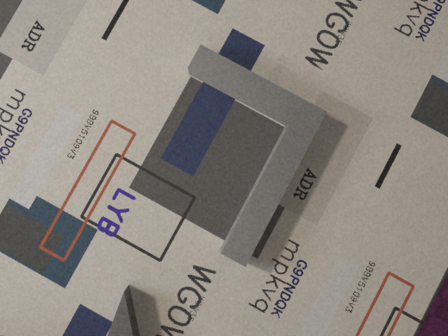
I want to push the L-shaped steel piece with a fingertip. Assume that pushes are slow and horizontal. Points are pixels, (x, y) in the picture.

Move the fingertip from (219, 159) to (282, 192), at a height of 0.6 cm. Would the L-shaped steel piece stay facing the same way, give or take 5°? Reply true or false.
false
